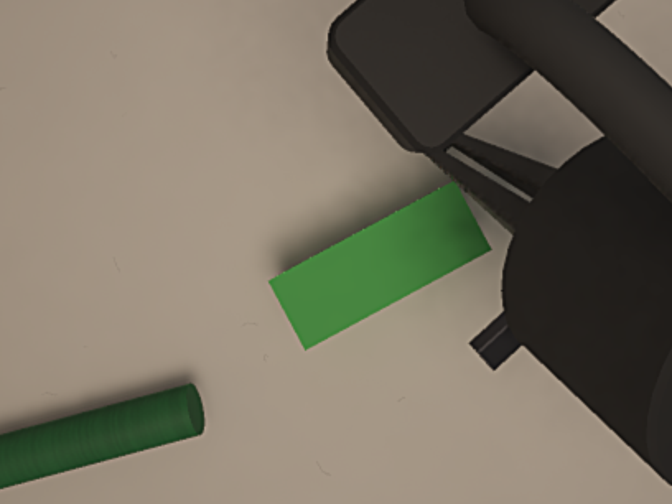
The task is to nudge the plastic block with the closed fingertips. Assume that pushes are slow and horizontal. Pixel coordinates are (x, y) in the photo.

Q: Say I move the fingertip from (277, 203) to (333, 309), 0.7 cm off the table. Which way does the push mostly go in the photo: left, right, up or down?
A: down

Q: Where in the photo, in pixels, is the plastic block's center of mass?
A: (378, 263)

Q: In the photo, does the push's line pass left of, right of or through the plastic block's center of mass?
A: Left of it

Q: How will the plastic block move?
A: It slides, and turns counterclockwise by about 55° (seen from above).
